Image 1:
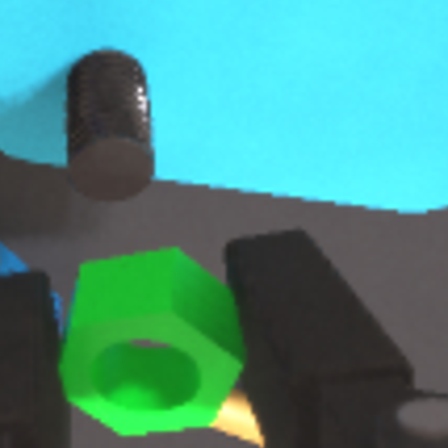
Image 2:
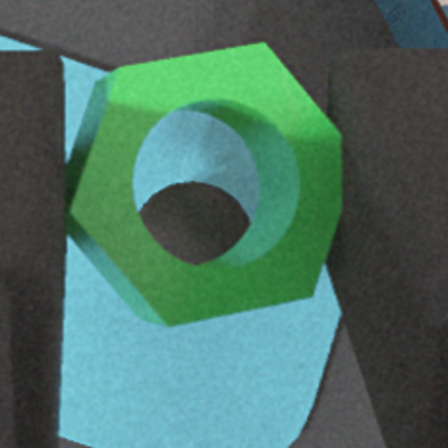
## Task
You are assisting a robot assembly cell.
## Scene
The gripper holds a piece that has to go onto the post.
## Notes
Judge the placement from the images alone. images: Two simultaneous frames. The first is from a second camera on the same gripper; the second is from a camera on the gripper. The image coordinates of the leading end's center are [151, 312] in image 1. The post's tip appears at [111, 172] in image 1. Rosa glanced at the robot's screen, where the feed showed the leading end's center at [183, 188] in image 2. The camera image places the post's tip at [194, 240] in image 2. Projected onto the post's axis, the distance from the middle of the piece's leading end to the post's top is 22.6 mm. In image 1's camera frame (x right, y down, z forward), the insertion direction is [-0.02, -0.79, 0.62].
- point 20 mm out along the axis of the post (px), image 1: [117, 287]
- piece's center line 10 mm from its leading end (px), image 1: [145, 376]
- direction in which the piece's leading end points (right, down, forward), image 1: [0.11, -0.73, 0.68]
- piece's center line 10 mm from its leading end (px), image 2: [216, 183]
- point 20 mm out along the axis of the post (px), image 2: [225, 217]
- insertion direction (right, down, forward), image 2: [-0.07, 0.15, 0.99]
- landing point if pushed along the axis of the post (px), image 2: [155, 219]
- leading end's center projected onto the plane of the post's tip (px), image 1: [140, 180]

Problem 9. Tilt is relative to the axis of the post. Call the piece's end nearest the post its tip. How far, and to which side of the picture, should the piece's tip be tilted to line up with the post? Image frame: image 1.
7° to the left

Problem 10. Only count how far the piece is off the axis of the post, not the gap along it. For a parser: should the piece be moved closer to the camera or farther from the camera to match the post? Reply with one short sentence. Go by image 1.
It should be moved closer to the camera.

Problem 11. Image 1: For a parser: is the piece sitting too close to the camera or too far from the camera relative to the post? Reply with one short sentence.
It is too far from the camera.

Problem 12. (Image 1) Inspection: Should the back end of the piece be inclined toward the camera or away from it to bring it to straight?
The back end should be inclined 5° away from the camera.

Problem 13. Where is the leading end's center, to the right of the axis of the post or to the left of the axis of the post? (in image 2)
left

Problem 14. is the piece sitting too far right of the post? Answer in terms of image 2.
no

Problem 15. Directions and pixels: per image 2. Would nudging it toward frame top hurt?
Yes

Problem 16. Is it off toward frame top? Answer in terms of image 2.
Yes
